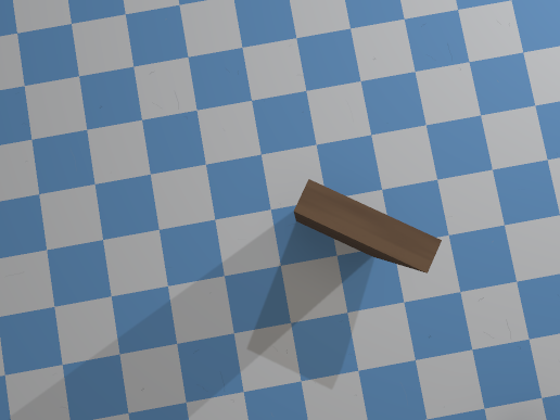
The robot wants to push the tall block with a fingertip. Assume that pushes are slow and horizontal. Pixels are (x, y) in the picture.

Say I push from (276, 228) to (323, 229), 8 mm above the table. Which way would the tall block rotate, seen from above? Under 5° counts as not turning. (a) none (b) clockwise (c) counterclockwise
b
